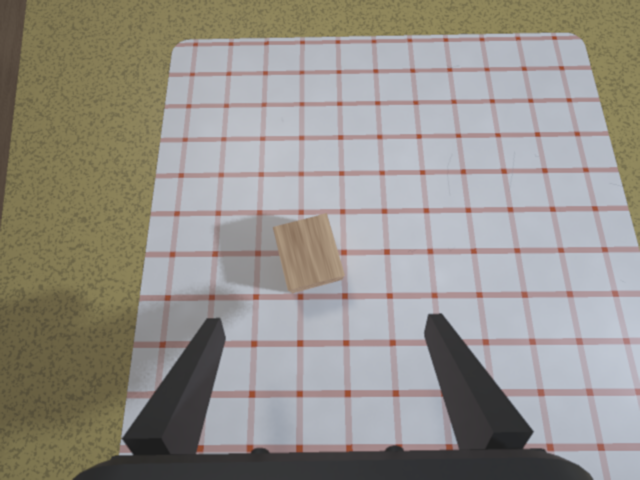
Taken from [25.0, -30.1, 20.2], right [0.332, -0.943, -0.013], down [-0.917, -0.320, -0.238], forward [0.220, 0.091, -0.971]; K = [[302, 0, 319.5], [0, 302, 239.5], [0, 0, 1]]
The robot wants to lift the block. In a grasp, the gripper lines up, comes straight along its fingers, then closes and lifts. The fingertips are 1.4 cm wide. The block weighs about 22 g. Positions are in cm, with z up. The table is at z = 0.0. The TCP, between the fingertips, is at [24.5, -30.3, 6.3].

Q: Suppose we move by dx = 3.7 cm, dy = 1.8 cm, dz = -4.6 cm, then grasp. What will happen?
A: It's held firmly, and lifts cleanly.

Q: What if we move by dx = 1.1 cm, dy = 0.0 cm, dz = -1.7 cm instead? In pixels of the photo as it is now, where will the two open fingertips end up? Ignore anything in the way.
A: [243, 304] and [420, 301]

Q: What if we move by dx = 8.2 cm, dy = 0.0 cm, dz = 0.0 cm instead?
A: [289, 167] and [467, 163]

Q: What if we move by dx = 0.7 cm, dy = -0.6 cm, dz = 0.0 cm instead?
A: [242, 316] and [443, 312]

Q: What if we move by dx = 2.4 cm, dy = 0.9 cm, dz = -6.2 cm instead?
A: [255, 282] and [391, 280]

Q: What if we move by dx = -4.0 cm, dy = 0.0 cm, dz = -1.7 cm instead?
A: [200, 409] and [391, 406]

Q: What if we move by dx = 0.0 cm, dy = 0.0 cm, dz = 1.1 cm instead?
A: [215, 328] and [433, 324]

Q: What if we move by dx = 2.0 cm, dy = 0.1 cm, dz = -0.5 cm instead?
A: [241, 285] and [430, 281]

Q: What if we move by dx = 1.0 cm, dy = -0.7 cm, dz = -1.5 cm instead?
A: [253, 312] and [433, 308]
